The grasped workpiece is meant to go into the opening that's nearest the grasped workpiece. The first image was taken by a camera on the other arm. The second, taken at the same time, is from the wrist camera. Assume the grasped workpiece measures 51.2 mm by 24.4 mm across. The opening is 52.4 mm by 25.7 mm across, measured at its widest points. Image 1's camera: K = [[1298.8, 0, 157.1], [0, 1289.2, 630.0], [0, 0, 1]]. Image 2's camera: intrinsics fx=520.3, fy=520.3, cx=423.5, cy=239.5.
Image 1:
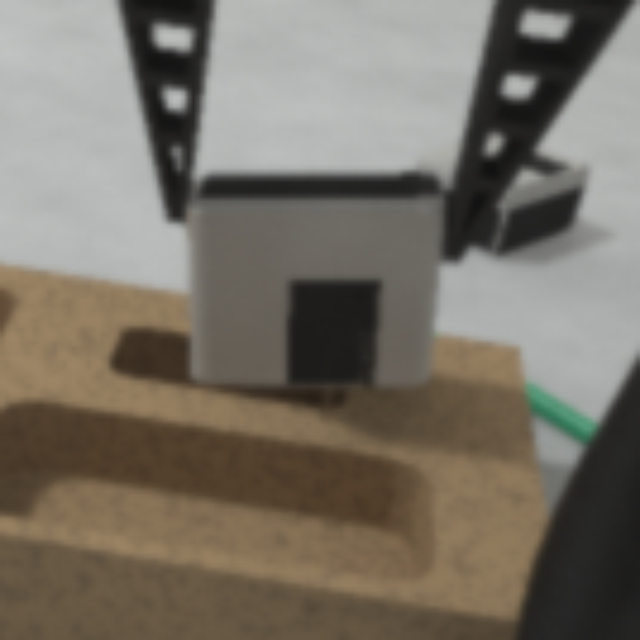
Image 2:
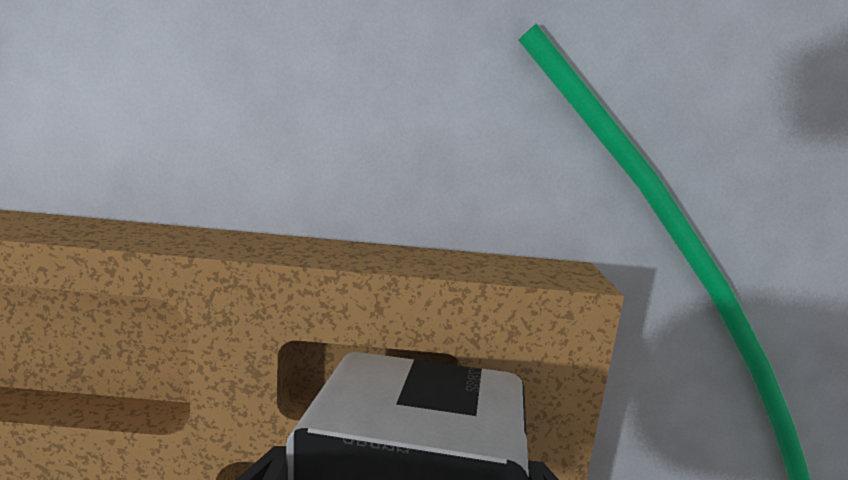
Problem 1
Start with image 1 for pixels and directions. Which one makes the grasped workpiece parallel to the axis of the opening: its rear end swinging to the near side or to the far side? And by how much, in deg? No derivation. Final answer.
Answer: 1° to the near side

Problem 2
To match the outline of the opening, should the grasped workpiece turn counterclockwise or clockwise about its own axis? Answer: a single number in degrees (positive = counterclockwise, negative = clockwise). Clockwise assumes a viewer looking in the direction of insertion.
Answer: -2

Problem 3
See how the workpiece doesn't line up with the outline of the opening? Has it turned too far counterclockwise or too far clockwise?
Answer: counterclockwise

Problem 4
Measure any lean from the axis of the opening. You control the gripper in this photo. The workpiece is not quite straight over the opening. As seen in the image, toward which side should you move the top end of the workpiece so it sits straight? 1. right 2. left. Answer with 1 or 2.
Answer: 1

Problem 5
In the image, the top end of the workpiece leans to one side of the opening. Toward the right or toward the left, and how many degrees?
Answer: Toward the left, 9°

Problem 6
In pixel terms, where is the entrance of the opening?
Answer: (230, 366)

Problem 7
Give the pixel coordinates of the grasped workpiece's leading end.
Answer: (310, 362)

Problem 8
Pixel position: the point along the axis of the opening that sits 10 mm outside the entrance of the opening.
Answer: (236, 325)

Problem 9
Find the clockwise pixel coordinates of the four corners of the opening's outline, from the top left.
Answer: (123, 323), (348, 359), (344, 413), (104, 373)

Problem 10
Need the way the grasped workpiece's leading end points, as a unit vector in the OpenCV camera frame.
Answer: [0.04, 0.80, 0.60]

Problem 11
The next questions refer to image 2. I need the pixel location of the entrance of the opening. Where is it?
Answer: (368, 387)

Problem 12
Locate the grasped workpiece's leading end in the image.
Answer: (428, 400)

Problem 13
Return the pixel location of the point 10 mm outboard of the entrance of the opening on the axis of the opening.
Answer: (364, 407)

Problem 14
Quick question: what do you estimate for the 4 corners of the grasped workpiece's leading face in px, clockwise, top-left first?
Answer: (343, 351), (523, 375), (514, 451), (341, 424)

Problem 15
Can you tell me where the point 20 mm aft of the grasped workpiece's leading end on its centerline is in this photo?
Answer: (416, 444)

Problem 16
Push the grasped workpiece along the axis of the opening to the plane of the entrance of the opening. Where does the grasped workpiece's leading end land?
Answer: (428, 392)

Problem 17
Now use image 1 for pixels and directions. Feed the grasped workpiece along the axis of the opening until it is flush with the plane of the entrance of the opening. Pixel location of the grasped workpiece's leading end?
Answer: (307, 378)
